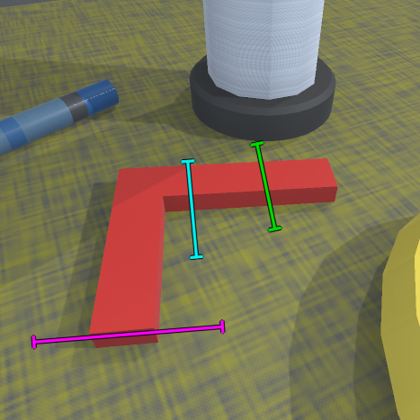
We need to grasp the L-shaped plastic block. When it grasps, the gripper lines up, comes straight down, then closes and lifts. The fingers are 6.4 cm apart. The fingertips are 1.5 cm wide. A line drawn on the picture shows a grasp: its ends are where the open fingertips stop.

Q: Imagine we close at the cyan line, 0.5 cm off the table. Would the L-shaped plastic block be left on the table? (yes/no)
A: no
